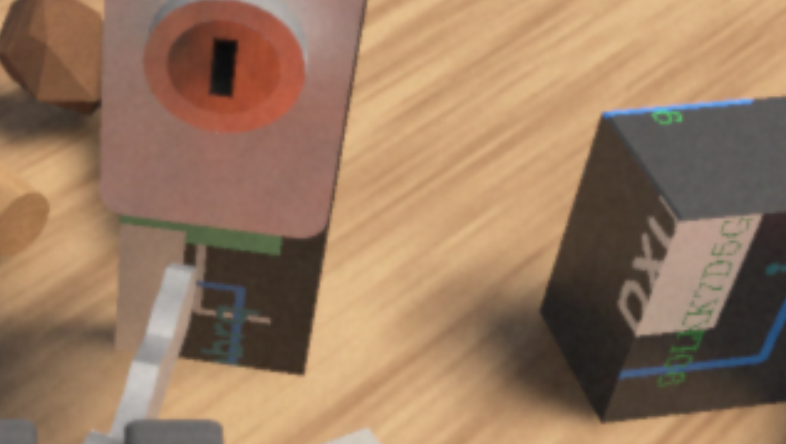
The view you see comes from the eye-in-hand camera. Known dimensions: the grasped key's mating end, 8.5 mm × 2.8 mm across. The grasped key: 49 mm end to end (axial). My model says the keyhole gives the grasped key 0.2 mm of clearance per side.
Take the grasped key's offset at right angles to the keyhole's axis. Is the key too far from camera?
Yes

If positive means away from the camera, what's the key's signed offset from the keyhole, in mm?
+2.7 mm

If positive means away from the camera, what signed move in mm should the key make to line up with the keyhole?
-2.7 mm

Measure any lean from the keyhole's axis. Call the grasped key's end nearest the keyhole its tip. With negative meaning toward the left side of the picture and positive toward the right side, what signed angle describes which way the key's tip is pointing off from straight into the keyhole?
+5°

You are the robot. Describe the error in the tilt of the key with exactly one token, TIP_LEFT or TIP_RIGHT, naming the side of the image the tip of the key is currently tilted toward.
TIP_RIGHT
